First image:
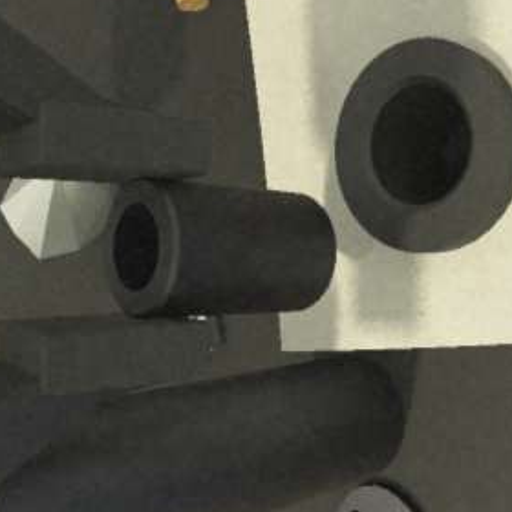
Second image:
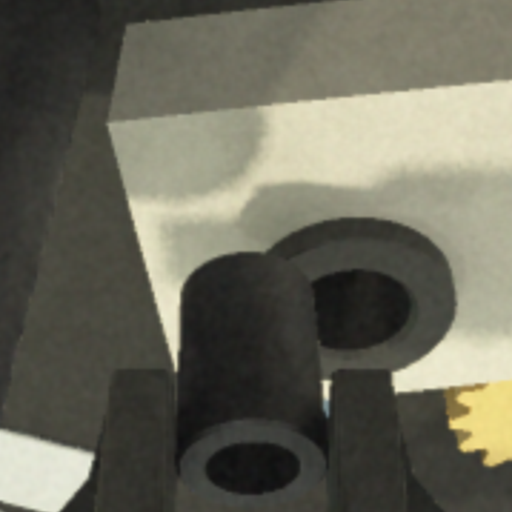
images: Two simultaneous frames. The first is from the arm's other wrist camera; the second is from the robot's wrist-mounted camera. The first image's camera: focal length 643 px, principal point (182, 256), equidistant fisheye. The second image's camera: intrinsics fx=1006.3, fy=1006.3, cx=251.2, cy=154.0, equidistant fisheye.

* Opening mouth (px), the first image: (414, 143)
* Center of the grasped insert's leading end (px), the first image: (292, 252)
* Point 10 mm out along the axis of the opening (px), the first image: (376, 135)
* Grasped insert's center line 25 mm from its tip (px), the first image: (163, 248)
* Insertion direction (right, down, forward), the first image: [0.81, -0.01, 0.58]
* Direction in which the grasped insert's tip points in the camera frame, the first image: [0.82, 0.02, 0.58]
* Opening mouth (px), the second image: (352, 316)
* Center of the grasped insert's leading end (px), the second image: (246, 300)
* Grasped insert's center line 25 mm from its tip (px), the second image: (251, 440)
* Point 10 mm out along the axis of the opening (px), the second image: (356, 363)
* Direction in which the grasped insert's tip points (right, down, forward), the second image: [-0.03, -0.61, 0.79]
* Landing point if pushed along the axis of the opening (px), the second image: (246, 244)
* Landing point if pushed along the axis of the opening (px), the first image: (338, 251)
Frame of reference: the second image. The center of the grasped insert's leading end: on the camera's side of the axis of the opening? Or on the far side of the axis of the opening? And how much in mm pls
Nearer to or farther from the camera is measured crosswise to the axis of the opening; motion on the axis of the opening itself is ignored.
Camera's side, 17.5 mm
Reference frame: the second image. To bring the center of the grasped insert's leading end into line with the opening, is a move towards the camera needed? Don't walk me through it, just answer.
No
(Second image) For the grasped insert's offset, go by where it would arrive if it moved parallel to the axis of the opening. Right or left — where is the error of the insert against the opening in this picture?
Left
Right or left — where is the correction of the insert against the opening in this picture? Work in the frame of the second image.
Right
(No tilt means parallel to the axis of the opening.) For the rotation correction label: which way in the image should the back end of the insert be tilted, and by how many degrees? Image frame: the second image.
Left, 2°
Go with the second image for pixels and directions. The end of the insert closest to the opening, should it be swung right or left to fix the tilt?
It should be swung right.
